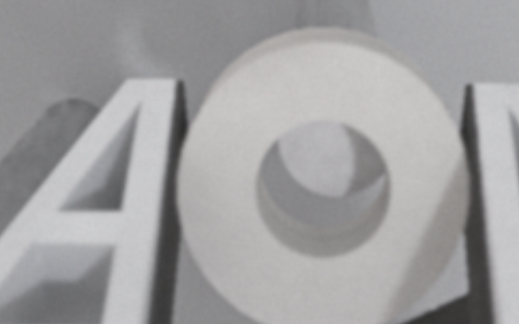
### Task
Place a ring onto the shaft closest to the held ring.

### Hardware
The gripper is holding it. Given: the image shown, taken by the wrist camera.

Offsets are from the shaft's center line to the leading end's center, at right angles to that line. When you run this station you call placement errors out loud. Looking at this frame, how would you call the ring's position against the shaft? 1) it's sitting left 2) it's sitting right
1

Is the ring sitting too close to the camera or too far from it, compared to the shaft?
Too far
